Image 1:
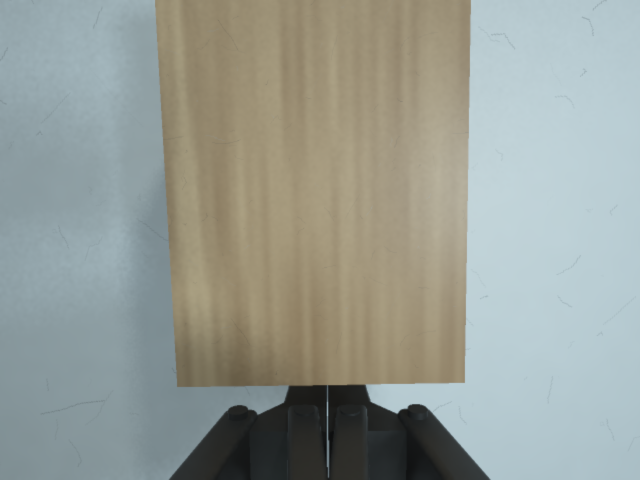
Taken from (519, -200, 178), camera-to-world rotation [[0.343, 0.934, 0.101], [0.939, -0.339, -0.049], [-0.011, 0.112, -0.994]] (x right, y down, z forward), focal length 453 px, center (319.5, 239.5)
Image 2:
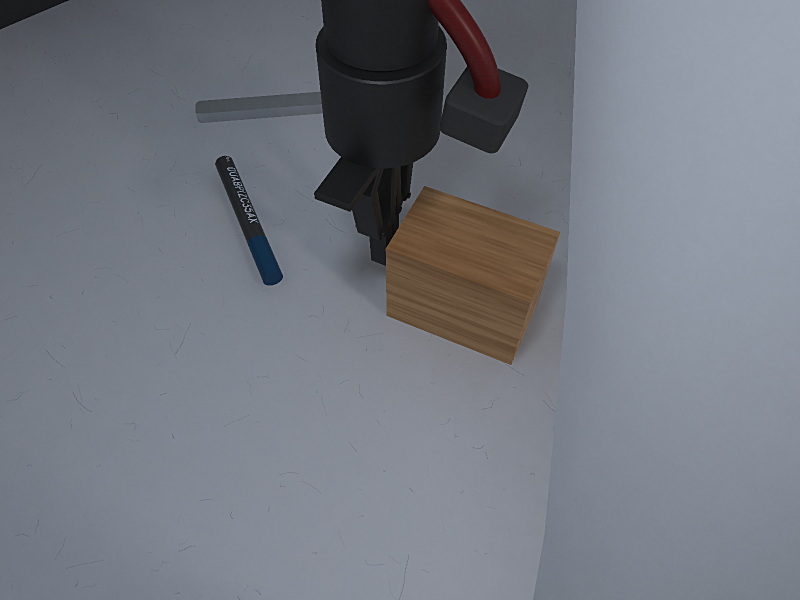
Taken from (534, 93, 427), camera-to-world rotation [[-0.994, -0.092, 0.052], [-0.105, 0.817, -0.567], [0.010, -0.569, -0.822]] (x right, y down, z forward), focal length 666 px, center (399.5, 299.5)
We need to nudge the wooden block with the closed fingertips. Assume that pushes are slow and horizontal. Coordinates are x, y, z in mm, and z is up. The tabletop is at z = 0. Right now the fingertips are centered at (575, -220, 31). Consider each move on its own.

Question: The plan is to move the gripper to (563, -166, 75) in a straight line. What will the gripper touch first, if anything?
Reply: The wooden block

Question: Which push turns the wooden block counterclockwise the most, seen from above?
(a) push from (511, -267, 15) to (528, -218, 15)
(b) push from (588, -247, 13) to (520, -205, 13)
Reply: (a)

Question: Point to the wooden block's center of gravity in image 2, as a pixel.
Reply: (468, 276)

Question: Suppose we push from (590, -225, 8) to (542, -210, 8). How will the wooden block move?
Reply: It slides along with almost no turn.

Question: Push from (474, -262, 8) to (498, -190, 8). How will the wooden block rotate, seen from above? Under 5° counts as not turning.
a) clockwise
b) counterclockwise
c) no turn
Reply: a

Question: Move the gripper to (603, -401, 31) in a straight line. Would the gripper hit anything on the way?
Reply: No
